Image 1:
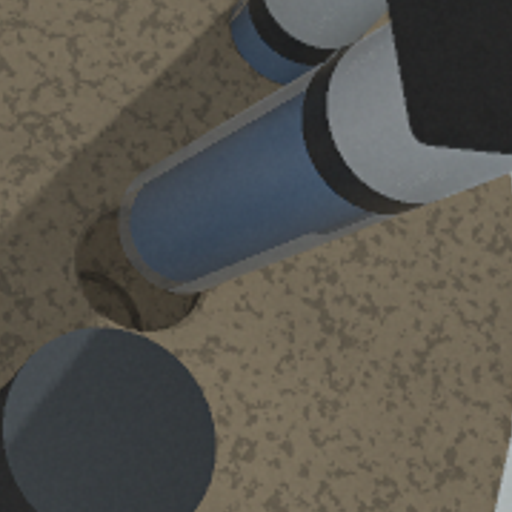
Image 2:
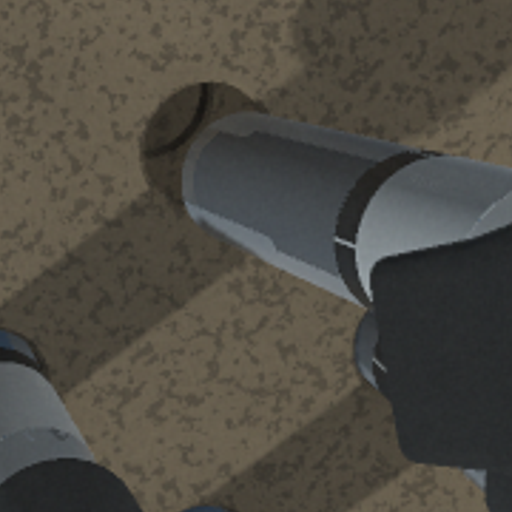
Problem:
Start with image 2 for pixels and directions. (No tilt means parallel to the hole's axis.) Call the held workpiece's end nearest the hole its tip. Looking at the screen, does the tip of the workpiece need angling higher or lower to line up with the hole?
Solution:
Higher
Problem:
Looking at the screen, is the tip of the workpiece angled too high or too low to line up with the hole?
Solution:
Too low
